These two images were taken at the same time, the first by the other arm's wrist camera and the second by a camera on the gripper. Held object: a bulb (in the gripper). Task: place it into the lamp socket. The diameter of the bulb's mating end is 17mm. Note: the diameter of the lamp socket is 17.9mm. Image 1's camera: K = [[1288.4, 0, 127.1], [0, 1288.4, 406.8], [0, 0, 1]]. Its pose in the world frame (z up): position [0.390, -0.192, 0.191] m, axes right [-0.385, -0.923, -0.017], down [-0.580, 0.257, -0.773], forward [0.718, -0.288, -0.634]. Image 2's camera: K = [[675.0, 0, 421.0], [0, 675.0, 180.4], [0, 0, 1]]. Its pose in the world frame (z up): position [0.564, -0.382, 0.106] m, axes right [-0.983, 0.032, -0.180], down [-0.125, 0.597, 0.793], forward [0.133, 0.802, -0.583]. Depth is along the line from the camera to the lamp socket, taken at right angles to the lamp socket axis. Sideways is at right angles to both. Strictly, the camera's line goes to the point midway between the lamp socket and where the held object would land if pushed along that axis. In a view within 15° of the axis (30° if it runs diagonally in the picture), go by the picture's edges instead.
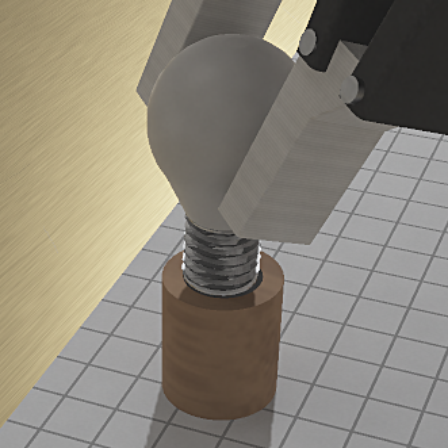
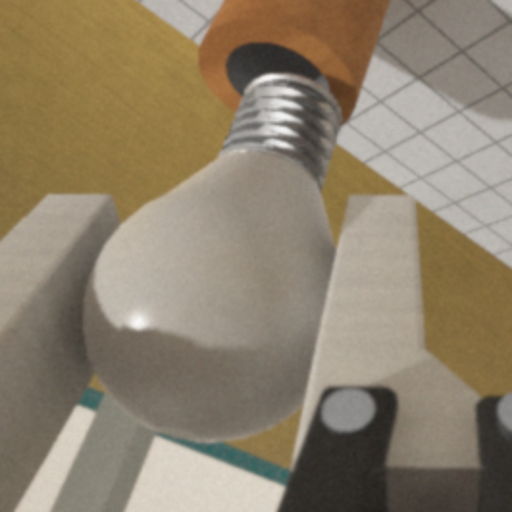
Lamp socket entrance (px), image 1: (222, 275)
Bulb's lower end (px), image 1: (220, 275)
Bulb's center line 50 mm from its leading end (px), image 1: (234, 63)
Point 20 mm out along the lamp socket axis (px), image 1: (225, 196)
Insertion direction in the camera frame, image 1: [0.02, 0.77, 0.63]
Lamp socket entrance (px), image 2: (277, 82)
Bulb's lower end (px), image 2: (294, 106)
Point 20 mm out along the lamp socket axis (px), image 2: (237, 176)
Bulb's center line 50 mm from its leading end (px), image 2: (190, 399)
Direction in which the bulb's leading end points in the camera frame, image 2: [0.14, -0.79, 0.60]
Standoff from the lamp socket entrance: 3 mm
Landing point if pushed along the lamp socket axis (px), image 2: (299, 94)
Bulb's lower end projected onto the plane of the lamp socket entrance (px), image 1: (219, 285)
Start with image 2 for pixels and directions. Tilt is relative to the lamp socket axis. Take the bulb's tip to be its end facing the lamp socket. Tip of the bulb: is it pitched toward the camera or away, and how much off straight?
Away, 1.7°
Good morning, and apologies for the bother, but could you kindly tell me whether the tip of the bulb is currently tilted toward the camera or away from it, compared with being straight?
Away
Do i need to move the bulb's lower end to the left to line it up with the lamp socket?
Yes
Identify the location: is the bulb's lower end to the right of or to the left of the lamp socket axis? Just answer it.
Right
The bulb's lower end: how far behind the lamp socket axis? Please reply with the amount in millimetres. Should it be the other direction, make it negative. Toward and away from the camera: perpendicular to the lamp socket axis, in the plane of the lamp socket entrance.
+1
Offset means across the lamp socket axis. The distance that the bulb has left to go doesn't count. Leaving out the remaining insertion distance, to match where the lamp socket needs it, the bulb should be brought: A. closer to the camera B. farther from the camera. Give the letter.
A
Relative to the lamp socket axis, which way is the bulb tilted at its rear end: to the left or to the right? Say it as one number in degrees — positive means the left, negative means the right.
-1.5
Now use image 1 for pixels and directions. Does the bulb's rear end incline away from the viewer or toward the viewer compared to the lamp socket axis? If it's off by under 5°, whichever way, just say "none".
none
